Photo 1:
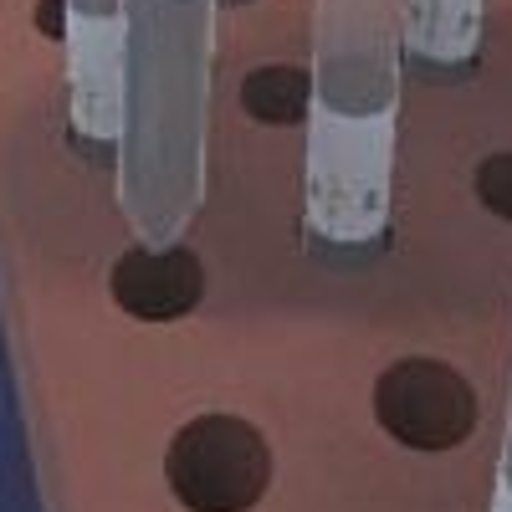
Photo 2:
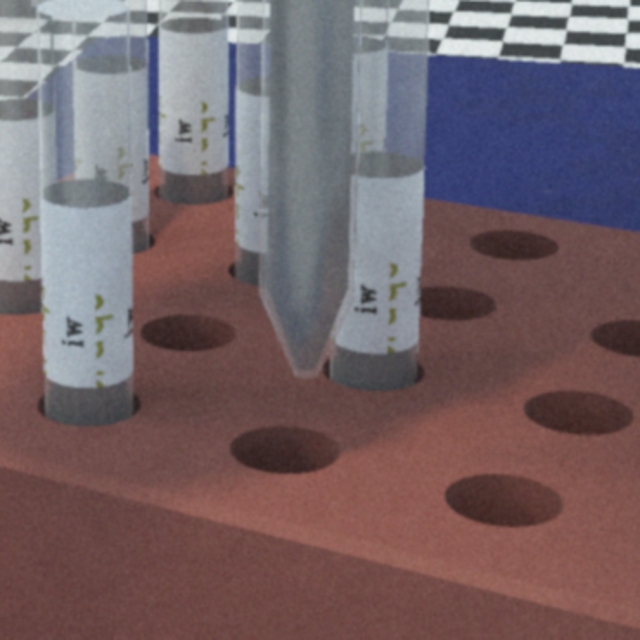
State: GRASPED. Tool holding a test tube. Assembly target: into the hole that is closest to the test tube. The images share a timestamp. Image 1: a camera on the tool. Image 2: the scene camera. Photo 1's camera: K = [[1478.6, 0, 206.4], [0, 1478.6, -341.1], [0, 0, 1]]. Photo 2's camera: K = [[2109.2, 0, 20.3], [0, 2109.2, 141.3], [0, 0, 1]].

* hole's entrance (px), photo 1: [158, 280]
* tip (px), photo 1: [157, 245]
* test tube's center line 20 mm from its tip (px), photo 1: [162, 111]
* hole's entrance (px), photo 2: [284, 449]
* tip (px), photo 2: [306, 374]
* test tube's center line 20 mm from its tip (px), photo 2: [309, 183]
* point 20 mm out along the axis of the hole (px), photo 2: [287, 267]
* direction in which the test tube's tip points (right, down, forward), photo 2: [0.02, 0.97, 0.24]
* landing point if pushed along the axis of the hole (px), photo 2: [304, 457]
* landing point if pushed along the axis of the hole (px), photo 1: [158, 299]

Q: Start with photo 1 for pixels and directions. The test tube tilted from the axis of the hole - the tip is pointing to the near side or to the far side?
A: near side

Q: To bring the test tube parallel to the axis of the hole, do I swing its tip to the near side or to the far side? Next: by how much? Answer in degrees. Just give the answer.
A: 2° to the far side

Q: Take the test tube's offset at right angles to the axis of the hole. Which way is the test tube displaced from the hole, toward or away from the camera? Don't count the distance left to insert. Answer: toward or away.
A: toward

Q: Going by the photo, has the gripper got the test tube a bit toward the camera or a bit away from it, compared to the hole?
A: A bit toward the camera, 3 mm.

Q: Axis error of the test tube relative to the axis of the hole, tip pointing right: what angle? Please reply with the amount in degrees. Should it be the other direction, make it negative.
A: -3

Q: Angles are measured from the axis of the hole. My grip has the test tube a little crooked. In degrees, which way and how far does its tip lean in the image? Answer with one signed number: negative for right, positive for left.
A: 3°

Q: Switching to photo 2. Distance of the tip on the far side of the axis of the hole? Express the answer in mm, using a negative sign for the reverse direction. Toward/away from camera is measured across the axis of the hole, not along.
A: -2

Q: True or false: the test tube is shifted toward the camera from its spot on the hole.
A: True
